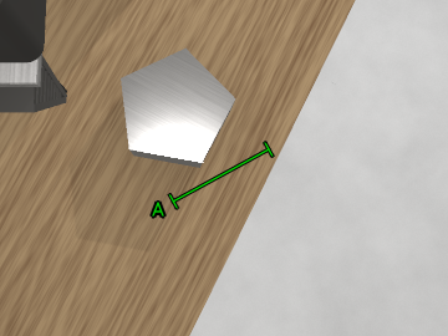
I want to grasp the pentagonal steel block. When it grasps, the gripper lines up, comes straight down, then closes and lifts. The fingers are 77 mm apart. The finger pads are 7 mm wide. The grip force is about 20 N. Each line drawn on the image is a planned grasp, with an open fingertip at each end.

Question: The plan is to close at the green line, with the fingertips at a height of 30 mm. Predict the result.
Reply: The fingers miss it, and close on air.
